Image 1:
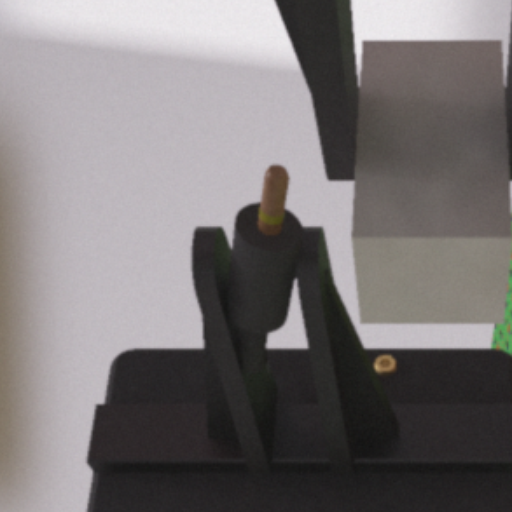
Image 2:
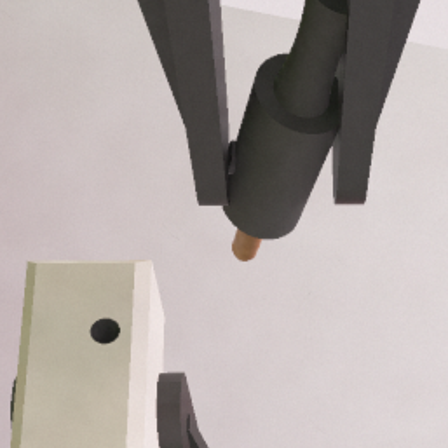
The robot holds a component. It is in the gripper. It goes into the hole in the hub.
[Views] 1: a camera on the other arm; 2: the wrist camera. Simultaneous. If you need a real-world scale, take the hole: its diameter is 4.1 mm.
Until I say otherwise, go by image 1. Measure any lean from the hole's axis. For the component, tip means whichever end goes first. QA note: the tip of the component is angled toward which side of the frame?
Right
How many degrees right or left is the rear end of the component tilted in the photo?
16° left.
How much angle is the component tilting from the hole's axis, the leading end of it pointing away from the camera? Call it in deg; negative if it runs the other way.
0
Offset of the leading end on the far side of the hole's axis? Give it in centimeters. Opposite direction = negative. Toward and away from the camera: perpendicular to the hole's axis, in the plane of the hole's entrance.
1.3
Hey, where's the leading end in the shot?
(278, 170)
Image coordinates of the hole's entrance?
(408, 213)
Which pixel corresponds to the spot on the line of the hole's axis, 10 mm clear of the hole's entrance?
(409, 267)
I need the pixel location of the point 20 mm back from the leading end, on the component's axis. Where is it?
(262, 272)
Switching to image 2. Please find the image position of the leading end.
(242, 253)
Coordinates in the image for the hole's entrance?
(105, 330)
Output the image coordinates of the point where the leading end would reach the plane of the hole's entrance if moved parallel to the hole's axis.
(243, 263)
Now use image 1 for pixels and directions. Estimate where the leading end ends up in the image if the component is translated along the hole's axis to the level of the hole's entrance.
(275, 158)
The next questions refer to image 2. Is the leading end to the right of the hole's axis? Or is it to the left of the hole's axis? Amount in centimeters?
Right, 2.1 cm
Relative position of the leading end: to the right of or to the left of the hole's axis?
Right
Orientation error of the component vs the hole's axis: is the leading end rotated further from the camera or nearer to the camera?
Further
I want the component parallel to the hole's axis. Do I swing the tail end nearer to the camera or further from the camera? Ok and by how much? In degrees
Further, 5°
